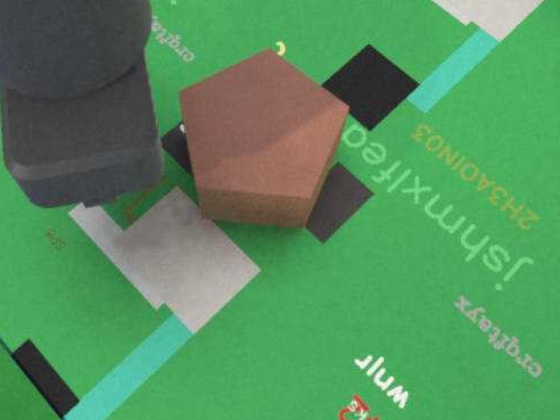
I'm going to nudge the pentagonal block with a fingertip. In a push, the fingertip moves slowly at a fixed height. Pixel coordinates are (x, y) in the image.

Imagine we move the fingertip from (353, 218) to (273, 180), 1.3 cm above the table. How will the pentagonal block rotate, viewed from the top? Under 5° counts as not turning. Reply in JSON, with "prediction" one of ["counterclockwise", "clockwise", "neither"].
{"prediction": "clockwise"}
